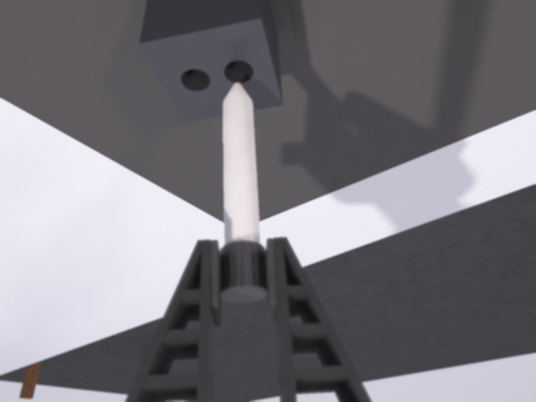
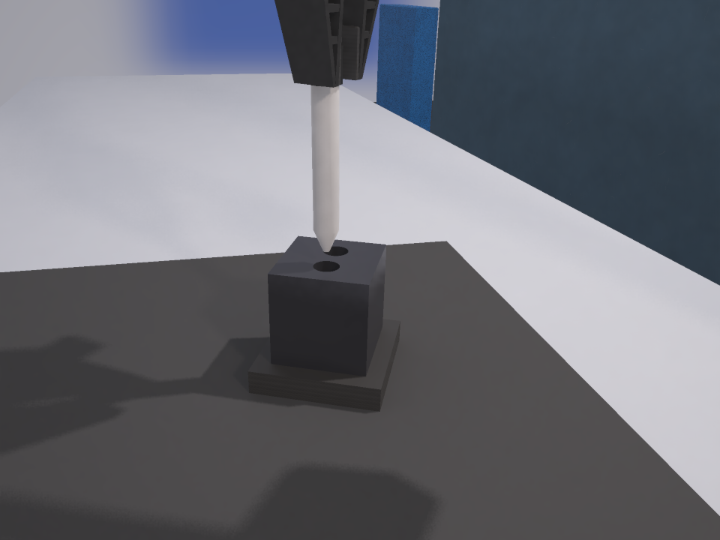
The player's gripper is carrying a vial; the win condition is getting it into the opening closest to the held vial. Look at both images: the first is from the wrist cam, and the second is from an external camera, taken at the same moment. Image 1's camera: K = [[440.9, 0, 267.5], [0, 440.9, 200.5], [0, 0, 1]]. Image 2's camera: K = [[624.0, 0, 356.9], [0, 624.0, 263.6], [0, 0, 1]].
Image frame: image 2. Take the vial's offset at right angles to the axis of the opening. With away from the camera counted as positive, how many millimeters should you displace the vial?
-0.7 mm
